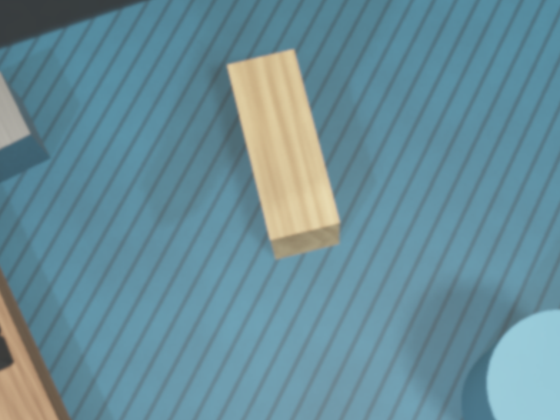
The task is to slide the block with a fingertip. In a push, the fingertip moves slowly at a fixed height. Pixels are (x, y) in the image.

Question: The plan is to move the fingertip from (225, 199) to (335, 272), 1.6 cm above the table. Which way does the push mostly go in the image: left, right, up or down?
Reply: right

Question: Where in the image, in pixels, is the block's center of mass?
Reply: (284, 156)

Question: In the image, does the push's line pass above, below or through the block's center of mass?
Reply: Below it

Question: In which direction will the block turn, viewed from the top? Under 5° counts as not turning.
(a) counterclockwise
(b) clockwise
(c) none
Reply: a
